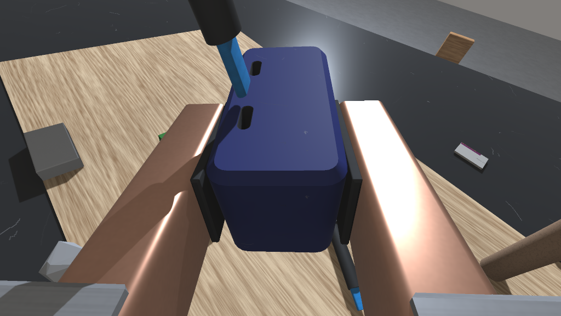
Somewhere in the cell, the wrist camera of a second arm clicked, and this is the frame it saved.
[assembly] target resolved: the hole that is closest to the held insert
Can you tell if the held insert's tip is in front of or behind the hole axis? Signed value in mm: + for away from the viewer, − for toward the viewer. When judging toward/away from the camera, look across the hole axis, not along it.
+6.6
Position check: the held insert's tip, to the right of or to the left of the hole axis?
Right
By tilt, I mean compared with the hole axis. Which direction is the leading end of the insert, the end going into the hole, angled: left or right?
right
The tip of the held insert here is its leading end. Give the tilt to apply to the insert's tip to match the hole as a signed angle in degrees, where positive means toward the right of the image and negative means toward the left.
-9.7°
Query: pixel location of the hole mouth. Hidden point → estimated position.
(245, 117)
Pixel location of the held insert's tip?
(244, 88)
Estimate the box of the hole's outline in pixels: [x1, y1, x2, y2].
[237, 106, 252, 128]
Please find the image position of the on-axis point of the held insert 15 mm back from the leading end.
(218, 20)
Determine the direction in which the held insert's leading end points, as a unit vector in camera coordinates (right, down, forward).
[0.22, 0.67, 0.71]
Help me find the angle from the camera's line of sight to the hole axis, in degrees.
53.0 degrees
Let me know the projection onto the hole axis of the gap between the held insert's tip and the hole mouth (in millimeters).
3.1 mm
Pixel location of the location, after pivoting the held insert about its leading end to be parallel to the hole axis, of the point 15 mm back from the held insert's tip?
(232, 18)
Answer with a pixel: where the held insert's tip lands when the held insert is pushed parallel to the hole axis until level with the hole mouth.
(246, 99)
